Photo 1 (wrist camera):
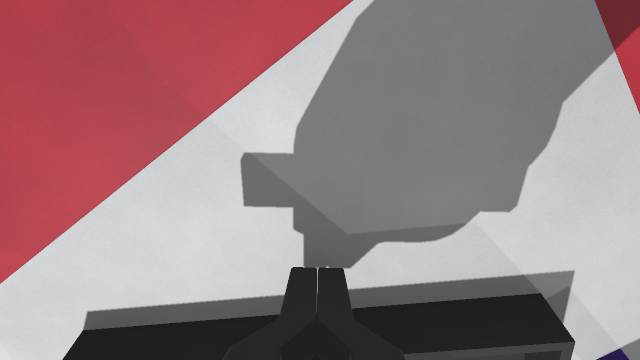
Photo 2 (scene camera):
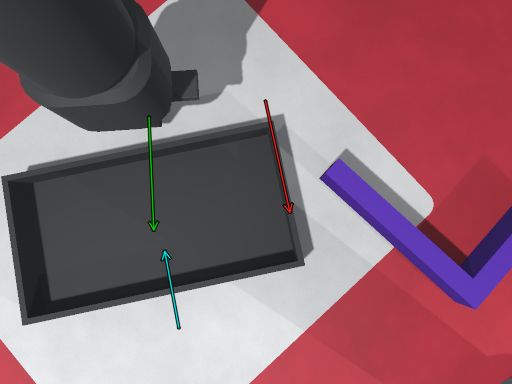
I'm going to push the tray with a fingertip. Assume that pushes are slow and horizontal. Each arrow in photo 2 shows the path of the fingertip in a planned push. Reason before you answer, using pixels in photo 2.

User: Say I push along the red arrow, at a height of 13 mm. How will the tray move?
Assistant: Center of mass: (157, 220)
Path: (265, 100) to (289, 212)
Looking along the push, its line passes 95 mm left of the center of mass.
Pushing on the left turns it clockwise.
Answer: It slides, and turns clockwise by about 30° (seen from above).
